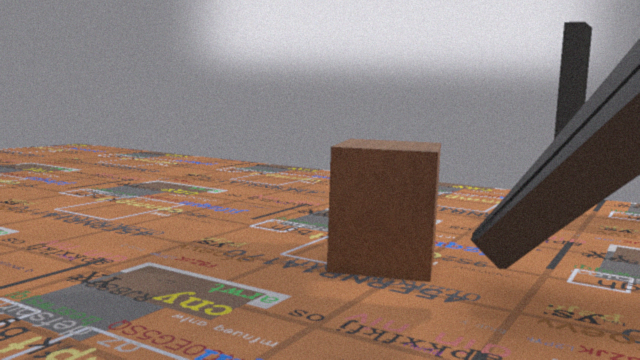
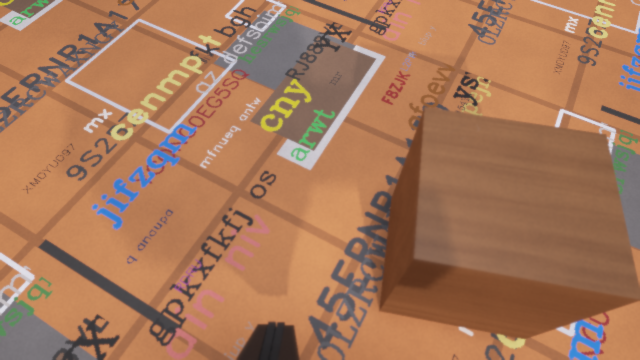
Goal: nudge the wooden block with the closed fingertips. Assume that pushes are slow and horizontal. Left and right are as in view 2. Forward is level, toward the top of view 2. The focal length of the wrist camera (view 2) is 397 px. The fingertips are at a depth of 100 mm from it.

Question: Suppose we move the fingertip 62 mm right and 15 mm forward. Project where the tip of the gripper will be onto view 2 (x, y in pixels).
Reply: (505, 284)

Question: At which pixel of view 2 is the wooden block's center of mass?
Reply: (478, 233)

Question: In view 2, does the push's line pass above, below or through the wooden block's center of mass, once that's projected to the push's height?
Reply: Below it

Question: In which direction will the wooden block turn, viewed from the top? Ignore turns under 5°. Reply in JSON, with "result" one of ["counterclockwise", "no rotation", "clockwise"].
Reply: {"result": "counterclockwise"}
